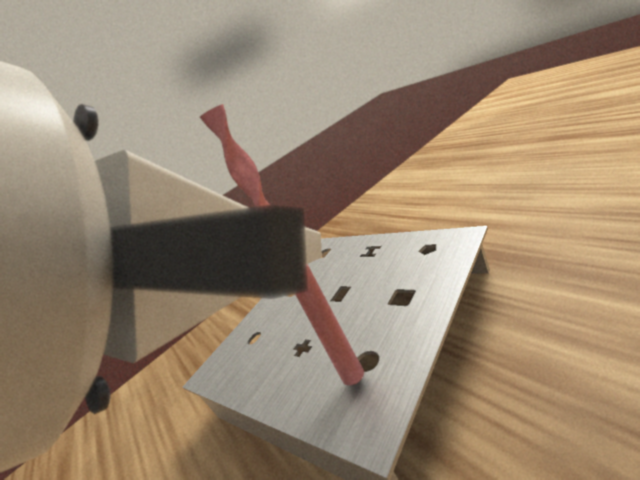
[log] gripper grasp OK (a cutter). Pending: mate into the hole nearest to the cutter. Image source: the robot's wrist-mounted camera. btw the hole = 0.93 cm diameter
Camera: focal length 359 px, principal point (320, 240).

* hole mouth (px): (367, 361)
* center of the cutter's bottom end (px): (354, 378)
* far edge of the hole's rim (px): (362, 353)
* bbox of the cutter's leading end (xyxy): [345, 371, 363, 385]
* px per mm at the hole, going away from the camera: 2.1
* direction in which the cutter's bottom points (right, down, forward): [0.45, 0.88, 0.17]
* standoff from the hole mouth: 1.9 mm
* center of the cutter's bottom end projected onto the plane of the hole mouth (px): (356, 382)
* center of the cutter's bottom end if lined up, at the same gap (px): (365, 357)
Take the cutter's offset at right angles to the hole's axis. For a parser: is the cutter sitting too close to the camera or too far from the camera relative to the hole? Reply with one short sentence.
It is too close to the camera.
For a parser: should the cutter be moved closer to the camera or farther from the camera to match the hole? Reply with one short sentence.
It should be moved farther from the camera.
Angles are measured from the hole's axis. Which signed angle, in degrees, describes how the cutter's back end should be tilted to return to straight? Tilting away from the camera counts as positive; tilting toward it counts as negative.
-14°
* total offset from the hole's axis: 8.9 mm
